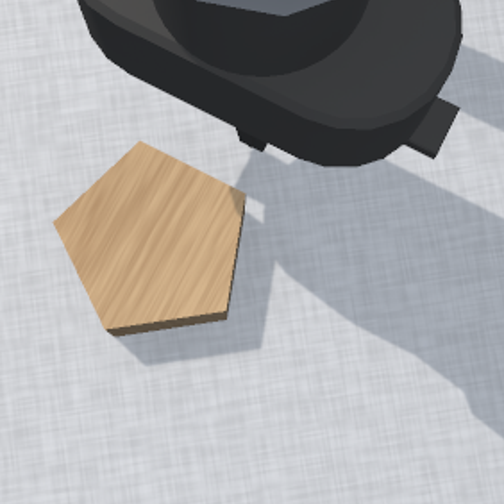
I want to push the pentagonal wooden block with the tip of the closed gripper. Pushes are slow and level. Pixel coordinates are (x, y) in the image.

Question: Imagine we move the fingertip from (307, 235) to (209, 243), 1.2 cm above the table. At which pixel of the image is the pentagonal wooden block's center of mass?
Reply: (157, 245)

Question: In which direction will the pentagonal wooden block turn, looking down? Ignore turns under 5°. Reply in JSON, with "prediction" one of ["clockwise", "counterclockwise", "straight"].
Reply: {"prediction": "straight"}
